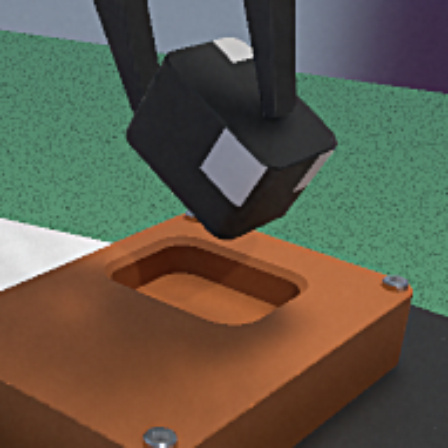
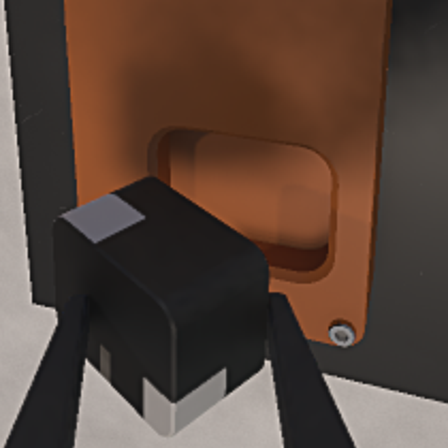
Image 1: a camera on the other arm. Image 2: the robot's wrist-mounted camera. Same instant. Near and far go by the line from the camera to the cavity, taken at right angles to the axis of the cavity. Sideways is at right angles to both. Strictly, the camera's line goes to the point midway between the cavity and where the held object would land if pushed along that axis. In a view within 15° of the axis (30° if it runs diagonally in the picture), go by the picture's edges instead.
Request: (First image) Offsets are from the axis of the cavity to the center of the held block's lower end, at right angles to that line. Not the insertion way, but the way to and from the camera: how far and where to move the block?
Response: 3.5 mm farther from the camera
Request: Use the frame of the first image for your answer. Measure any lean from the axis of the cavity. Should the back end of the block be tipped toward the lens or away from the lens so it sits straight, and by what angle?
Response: Away from the lens, 19°
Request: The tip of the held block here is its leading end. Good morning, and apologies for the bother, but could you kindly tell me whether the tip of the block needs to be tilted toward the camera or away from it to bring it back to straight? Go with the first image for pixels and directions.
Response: Toward
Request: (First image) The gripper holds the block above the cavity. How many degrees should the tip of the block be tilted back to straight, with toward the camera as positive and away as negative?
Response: +19°
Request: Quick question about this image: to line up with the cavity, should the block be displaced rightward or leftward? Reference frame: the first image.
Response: It should be displaced rightward.
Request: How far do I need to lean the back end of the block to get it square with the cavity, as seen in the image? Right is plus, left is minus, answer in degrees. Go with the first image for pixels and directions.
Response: -23°
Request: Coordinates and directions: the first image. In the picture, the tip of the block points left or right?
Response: left
